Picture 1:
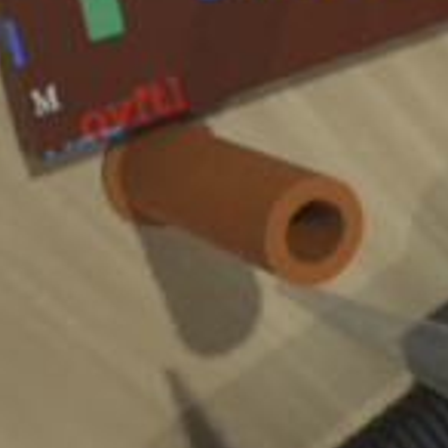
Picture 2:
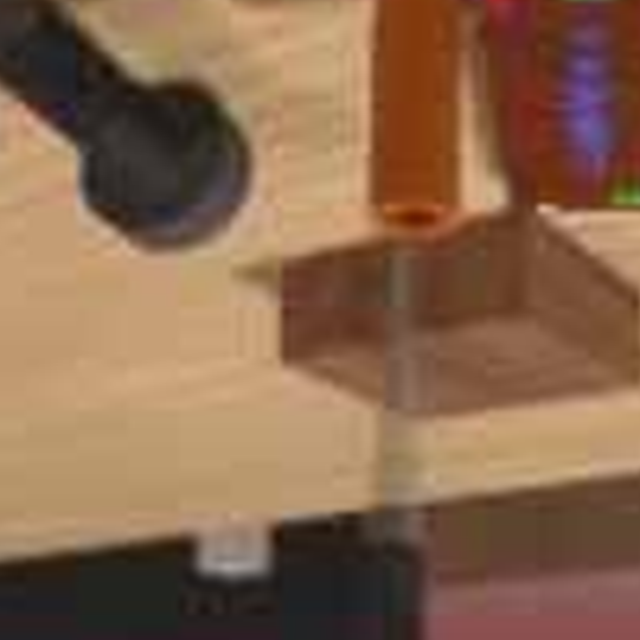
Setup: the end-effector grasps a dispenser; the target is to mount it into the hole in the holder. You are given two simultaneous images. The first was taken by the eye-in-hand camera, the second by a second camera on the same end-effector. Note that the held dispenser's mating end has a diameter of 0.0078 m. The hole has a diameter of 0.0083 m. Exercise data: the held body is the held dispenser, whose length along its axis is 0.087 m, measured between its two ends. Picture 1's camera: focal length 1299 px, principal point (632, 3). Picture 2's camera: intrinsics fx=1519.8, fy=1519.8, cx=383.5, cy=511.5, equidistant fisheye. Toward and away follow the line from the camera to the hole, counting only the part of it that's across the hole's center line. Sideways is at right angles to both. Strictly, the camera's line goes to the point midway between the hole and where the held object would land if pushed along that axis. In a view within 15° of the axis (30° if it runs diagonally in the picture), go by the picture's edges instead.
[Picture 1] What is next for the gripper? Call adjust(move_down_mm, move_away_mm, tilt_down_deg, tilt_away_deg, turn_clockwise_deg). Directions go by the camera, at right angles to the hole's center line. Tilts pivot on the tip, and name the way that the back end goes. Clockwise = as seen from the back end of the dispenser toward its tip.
adjust(-7.4, 6.5, 2, -2, 0)
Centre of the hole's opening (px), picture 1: (315, 231)
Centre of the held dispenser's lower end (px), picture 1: (280, 286)
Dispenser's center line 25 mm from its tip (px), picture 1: (410, 343)
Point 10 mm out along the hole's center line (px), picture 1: (358, 249)
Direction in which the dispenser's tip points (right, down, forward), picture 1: [-0.72, -0.08, 0.69]
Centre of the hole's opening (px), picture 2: (414, 219)
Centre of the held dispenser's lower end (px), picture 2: (399, 248)
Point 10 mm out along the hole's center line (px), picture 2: (413, 281)
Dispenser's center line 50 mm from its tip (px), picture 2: (394, 598)
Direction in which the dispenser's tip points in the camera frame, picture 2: [0.02, -0.99, 0.16]
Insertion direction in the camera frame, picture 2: [0.02, -0.98, 0.20]
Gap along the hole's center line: 9 mm
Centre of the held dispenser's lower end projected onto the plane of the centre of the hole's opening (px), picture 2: (400, 193)
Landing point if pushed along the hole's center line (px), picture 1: (245, 268)

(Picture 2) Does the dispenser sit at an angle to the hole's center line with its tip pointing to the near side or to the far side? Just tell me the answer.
Near side

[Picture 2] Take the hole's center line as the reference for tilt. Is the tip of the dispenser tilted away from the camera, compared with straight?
No
